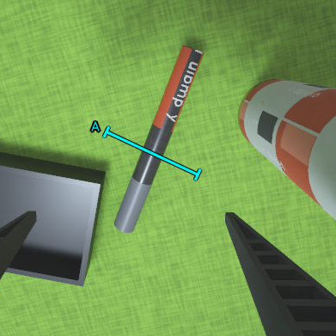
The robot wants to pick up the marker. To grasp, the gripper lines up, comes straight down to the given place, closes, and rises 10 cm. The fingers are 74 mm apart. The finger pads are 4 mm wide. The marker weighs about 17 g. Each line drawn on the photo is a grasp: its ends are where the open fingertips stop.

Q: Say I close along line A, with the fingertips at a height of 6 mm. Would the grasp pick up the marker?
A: Yes
